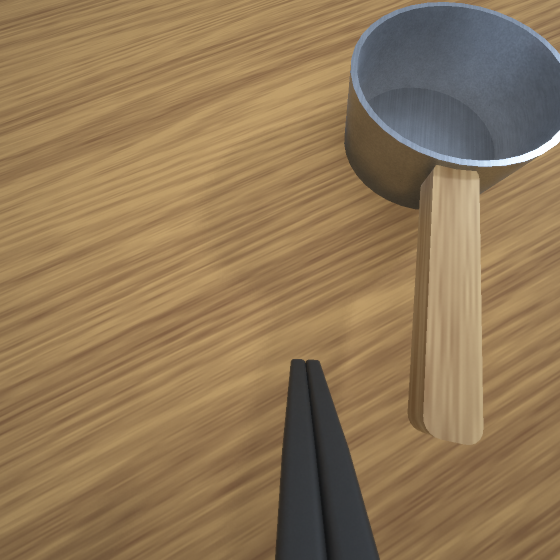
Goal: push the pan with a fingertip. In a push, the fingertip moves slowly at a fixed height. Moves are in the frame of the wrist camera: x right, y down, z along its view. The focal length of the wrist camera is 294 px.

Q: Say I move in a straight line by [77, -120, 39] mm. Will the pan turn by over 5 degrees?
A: No.

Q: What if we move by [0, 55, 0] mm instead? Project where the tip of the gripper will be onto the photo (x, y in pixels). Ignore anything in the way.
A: [304, 503]

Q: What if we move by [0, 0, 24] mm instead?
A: [300, 350]

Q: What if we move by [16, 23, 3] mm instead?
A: [344, 417]

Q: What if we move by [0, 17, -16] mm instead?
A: [308, 426]

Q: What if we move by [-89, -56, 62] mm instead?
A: [150, 243]

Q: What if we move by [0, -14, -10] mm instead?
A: [307, 333]
